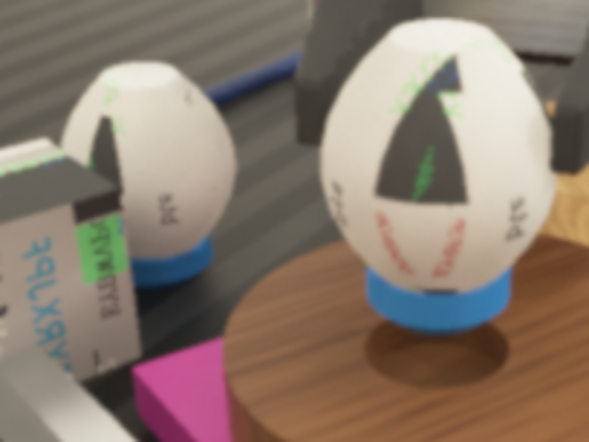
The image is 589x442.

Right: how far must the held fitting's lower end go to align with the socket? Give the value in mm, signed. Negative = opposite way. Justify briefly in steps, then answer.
Tip at x=437, y=313, socket at x=436, y=347
Gap along the axis ≈ 8.8 mm
Pushed straight in, it lands at x=437, y=351
Its miss has a component of 0.5 px right
Scale that way ≈ 5.03 px/mm
Offset = 0.5 / 5.03 = 0.1 mm
Answer: -0.1

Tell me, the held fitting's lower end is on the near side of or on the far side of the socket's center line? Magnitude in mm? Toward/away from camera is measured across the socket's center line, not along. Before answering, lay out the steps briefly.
Tip at x=437, y=313, socket at x=436, y=347
Gap along the axis ≈ 8.8 mm
Pushed straight in, it lands at x=437, y=351
Its miss has a component of 4.1 px to the near side
Scale that way ≈ 2.73 px/mm
Offset = 4.1 / 2.73 = 1.5 mm
Answer: 1.5 mm to the near side

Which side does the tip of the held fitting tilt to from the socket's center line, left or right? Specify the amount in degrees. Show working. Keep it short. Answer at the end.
Tip at x=437, y=313
50 mm back along its center line: x=441, y=68
If it were straight, that would be at x=441, y=68
The difference has a component of 0.4 px right
At about 5.72 px/mm, that's 0.4 / 5.72 = 0.1 mm
Its tail end leans asin(0.1 / 50) = 0° that way
Answer: 0°

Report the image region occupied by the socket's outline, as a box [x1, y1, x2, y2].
[364, 310, 509, 389]

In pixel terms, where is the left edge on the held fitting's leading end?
x=396, y=313

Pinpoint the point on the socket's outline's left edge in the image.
x=364, y=346

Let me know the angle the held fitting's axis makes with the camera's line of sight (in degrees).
59

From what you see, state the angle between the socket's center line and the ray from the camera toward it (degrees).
57

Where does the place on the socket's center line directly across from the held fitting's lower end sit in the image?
x=437, y=309
